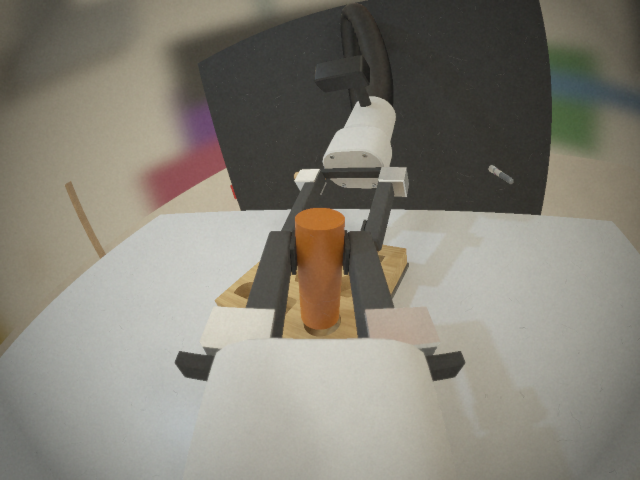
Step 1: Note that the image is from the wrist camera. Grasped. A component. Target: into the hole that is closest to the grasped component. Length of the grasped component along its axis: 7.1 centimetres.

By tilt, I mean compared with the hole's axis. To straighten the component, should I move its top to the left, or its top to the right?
Top to the left

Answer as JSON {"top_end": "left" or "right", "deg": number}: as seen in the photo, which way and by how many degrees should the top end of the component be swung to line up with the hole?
{"top_end": "left", "deg": 10.8}

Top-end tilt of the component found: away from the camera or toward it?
The top end is tilted 2.5° toward the camera.
